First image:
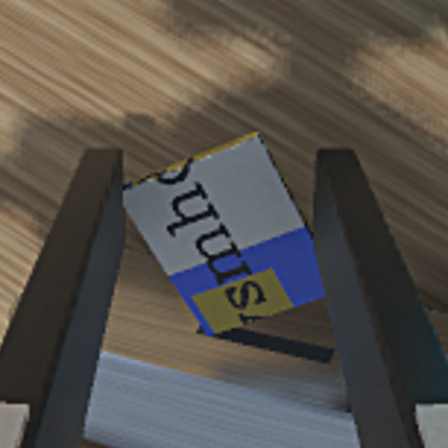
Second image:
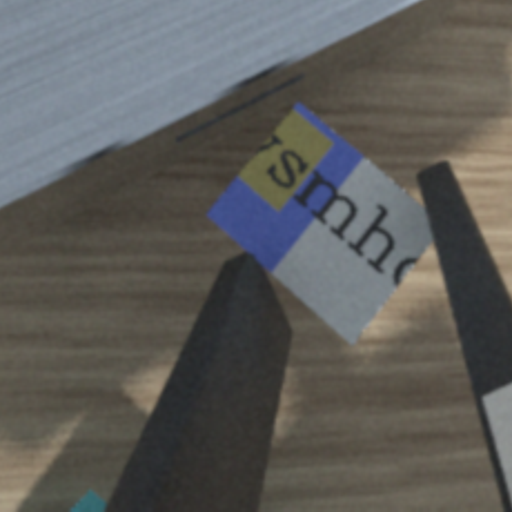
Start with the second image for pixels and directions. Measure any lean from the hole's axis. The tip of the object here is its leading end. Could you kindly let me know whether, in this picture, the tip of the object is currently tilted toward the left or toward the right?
The tip is tilted toward the left.
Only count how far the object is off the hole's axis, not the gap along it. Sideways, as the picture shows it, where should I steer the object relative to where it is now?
Further right
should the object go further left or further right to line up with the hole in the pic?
further right
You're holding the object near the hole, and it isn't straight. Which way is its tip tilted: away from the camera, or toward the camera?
toward
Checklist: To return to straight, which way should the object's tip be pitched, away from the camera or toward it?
The tip should be pitched 4° away from the camera.
